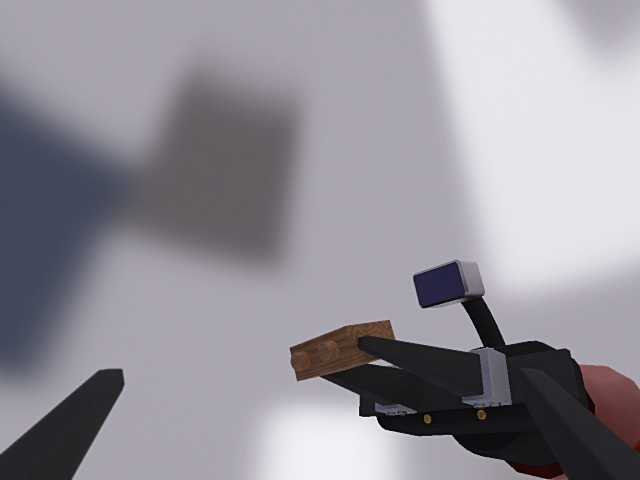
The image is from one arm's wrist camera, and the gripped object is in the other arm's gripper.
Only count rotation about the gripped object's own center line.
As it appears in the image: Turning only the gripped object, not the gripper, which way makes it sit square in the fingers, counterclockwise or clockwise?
Clockwise
